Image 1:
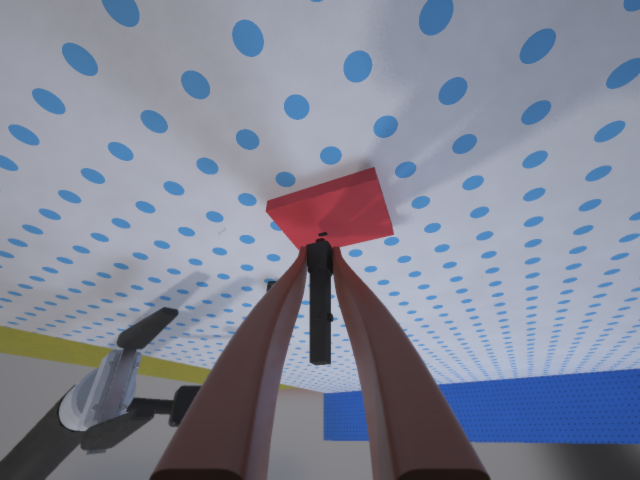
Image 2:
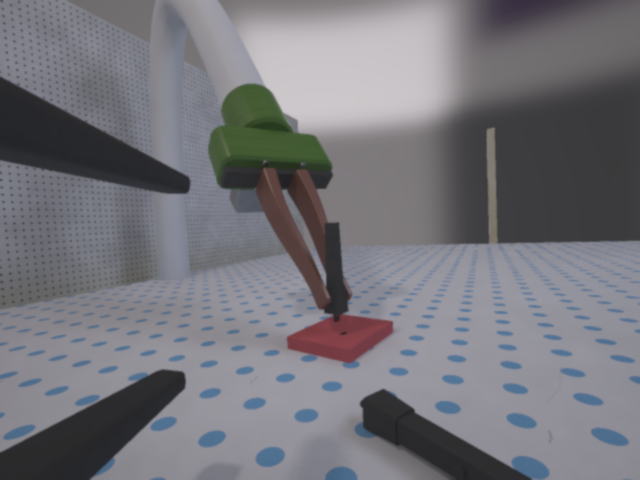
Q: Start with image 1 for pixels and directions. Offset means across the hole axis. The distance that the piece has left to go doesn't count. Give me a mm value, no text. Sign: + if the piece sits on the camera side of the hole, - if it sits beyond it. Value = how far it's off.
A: 5

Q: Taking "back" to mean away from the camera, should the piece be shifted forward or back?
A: back

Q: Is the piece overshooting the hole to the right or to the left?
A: left

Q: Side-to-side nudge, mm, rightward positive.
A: 2 mm

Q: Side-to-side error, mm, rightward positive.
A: -2 mm
